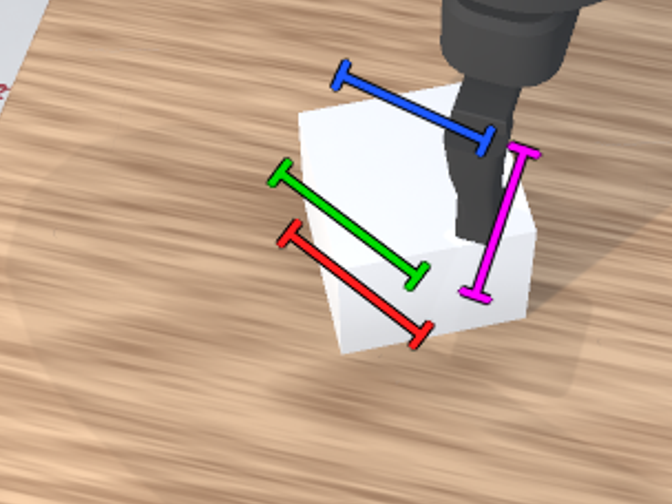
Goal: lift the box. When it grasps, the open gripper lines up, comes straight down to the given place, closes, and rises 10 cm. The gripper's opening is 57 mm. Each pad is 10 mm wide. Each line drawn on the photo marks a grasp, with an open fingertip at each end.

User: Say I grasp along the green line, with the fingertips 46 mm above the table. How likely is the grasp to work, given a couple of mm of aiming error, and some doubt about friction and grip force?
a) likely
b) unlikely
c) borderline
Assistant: b
